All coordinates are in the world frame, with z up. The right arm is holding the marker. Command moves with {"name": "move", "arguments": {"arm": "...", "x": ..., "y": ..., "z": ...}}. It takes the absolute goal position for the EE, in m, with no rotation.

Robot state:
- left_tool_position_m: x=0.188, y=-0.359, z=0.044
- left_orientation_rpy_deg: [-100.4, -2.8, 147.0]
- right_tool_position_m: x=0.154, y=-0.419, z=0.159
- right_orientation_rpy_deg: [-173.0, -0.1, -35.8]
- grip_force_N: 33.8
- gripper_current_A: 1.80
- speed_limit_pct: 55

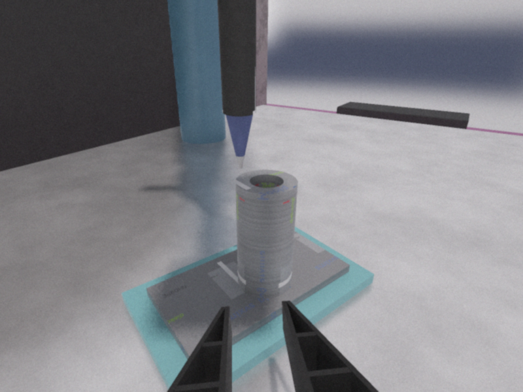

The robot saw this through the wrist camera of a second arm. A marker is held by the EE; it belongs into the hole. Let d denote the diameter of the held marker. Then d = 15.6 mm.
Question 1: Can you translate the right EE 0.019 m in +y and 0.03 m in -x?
{"name": "move", "arguments": {"arm": "right", "x": 0.124, "y": -0.400, "z": 0.159}}
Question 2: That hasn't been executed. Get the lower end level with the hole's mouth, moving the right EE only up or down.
{"name": "move", "arguments": {"arm": "right", "x": 0.154, "y": -0.419, "z": 0.158}}
